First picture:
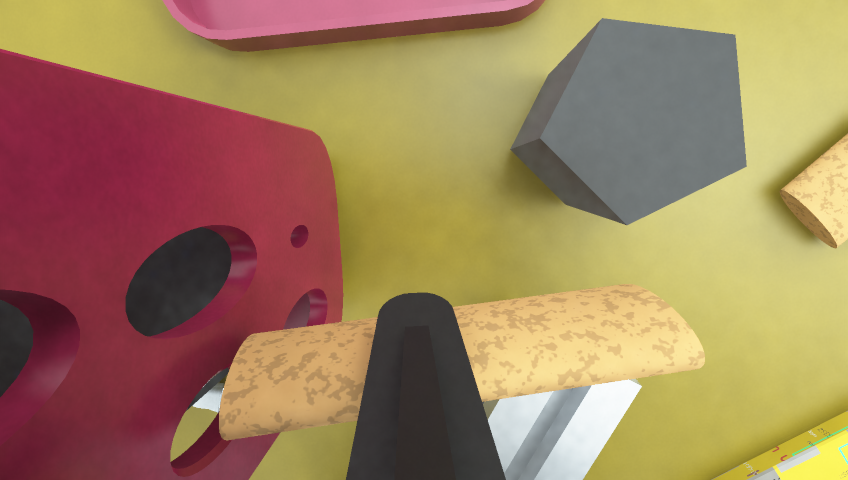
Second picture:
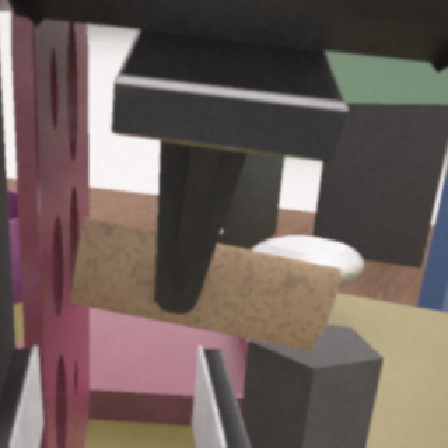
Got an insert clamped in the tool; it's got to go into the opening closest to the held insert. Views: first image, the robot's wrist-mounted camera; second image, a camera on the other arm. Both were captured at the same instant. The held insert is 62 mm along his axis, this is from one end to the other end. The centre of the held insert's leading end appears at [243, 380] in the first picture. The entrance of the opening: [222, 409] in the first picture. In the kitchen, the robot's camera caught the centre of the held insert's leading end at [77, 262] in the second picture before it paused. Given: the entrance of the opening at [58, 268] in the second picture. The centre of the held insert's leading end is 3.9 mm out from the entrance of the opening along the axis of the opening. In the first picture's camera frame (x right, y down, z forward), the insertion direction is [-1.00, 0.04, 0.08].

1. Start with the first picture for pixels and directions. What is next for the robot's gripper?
Swing the insert's tail end 7.3° toward the bottom of the picture and 7.3° toward the viewer, pivoting on its leading end. Turn it 7.8° clockwise, as seen from its tail end. Move the insert 4.0 mm toward the bottom of the picture and 2.4 mm away from the viewer. Then push it straight in.

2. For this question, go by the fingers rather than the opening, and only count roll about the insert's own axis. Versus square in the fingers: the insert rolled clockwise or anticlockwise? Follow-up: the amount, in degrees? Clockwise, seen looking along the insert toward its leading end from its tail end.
clockwise, 13.3°
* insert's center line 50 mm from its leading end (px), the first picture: [578, 332]
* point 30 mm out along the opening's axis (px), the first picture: [426, 407]
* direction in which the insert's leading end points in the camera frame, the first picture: [-0.99, 0.12, -0.08]
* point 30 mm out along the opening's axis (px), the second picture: [183, 274]
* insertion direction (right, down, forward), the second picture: [-0.99, -0.06, 0.12]
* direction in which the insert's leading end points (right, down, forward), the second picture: [-0.98, -0.19, 0.01]
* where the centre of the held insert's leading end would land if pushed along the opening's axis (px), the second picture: [62, 261]
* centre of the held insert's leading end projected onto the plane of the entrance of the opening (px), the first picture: [217, 380]
